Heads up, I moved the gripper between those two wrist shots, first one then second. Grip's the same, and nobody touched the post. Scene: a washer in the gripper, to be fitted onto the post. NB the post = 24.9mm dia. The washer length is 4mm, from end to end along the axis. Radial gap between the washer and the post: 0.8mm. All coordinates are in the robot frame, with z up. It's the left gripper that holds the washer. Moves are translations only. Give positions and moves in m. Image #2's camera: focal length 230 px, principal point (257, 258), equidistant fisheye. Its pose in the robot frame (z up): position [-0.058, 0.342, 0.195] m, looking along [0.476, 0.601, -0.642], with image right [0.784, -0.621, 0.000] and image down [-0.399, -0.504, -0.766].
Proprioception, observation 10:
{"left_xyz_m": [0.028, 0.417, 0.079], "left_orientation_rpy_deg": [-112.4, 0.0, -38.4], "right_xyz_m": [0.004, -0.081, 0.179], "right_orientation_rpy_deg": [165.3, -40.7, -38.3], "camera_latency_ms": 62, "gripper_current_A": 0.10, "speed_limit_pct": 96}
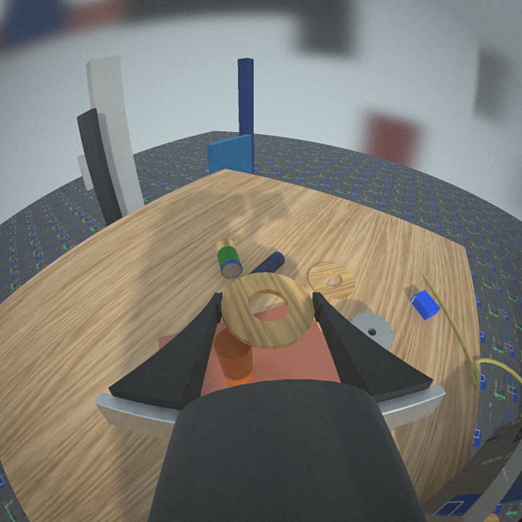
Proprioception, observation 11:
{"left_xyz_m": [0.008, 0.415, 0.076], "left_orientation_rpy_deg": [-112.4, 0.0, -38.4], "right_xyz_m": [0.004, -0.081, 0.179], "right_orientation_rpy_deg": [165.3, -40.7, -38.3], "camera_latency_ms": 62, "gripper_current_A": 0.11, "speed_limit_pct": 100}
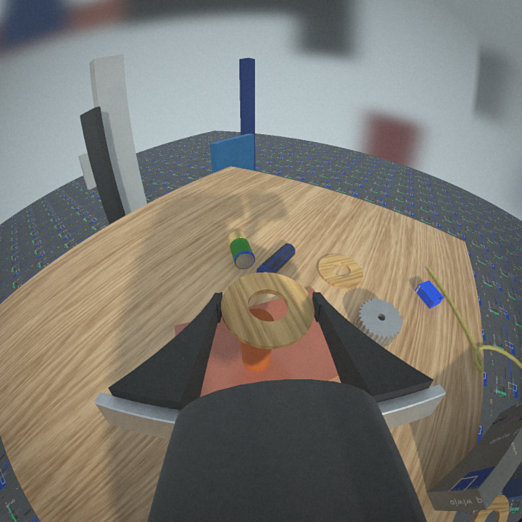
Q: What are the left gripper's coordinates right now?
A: [0.008, 0.415, 0.076]

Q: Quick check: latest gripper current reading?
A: 0.11 A
